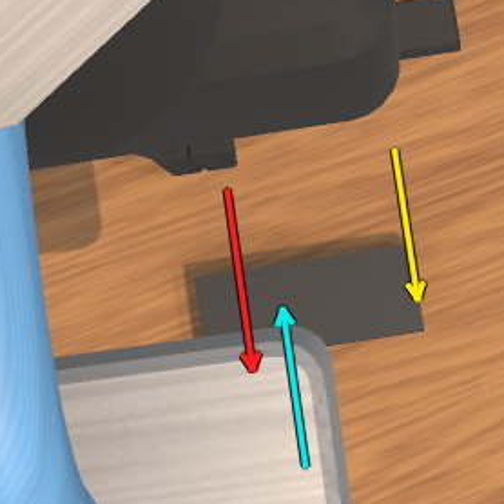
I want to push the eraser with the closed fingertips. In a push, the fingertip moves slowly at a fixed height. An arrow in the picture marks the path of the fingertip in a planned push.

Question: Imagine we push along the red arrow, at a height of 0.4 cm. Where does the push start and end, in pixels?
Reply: From (227, 190) to (252, 369)

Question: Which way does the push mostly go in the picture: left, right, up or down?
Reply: down

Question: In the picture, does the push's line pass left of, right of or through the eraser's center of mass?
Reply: Left of it

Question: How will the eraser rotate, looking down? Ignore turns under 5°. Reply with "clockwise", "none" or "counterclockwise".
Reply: counterclockwise
